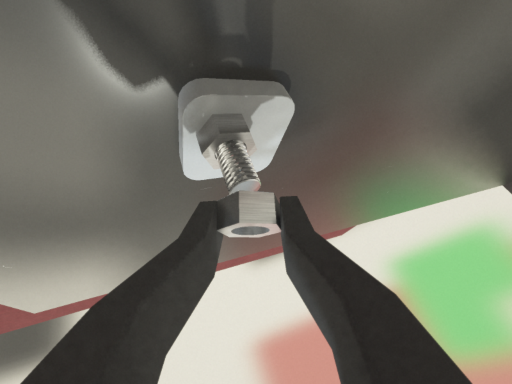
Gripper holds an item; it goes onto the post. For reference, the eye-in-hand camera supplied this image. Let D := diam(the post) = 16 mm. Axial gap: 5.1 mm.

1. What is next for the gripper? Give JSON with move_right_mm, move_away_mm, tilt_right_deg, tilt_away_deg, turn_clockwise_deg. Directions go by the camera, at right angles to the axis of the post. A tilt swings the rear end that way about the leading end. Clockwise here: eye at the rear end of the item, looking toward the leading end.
{"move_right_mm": 0.3, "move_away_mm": -2.8, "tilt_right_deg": 18, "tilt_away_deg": -4, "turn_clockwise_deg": 0}
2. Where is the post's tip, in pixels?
(245, 189)
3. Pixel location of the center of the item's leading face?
(249, 201)
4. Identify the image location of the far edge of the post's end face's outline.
(248, 196)
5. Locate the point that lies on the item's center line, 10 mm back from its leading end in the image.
(250, 223)
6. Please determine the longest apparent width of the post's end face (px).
31 px
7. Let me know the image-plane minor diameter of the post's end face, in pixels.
15 px
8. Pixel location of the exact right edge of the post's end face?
(260, 184)
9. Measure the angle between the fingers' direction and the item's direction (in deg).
39.5°
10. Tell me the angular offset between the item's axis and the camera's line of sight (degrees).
69.5°
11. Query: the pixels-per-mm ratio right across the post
2.2
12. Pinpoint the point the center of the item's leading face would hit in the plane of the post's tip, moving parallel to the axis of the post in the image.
(246, 192)
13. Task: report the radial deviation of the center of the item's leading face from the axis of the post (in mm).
3 mm
